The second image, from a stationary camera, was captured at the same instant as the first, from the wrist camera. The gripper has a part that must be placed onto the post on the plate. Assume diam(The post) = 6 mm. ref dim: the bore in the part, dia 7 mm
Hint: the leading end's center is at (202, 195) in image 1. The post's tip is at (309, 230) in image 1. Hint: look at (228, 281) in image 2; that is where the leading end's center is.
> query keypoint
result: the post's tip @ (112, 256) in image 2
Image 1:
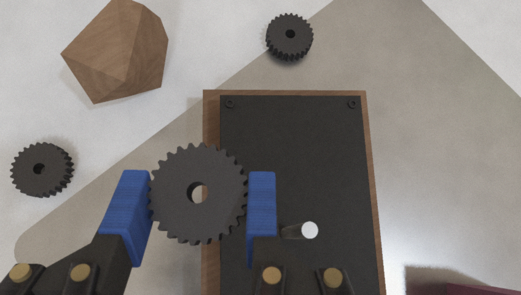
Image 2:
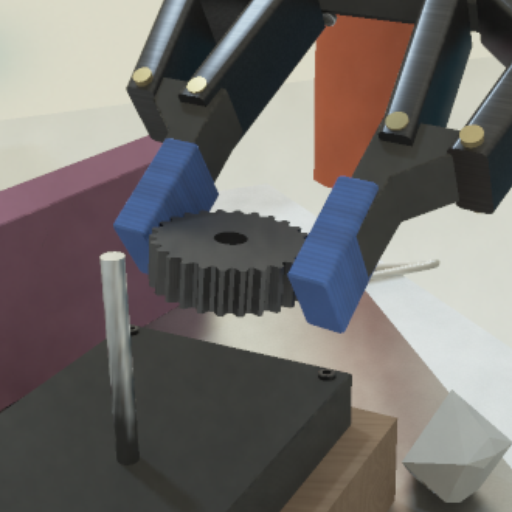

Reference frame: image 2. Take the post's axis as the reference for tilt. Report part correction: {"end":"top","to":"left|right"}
{"end":"top","to":"left"}
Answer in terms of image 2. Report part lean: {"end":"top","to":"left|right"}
{"end":"top","to":"right"}
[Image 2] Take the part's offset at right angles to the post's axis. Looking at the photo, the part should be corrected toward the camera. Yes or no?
No
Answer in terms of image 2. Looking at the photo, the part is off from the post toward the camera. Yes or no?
Yes
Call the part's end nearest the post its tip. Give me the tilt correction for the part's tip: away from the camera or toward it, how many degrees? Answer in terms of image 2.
Toward the camera, 2°
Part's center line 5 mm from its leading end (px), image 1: (199, 193)
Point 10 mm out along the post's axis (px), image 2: (109, 216)
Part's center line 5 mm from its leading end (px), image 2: (229, 259)
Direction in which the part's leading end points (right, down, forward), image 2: [-0.01, 0.92, 0.38]
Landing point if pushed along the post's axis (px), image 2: (229, 304)
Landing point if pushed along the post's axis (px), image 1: (203, 197)
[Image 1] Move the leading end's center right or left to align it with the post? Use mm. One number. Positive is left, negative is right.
-38.7
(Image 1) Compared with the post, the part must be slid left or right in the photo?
Right
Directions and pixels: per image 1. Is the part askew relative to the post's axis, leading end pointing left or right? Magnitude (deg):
5° right
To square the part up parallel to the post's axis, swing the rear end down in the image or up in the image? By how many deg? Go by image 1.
1° up
